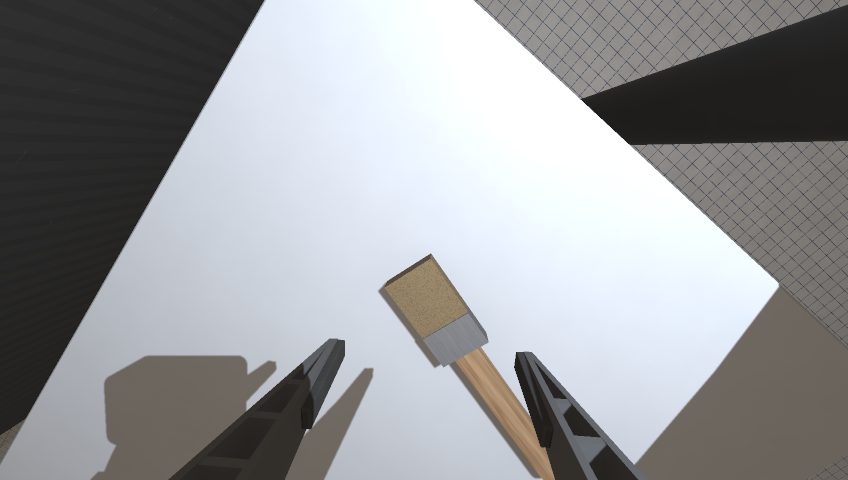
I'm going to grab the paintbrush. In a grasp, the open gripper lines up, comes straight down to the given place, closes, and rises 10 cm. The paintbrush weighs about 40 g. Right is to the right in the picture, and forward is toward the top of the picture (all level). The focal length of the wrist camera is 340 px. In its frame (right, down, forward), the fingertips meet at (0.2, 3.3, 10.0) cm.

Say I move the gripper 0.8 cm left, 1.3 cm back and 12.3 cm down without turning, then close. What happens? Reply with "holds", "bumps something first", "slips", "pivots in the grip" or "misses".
slips
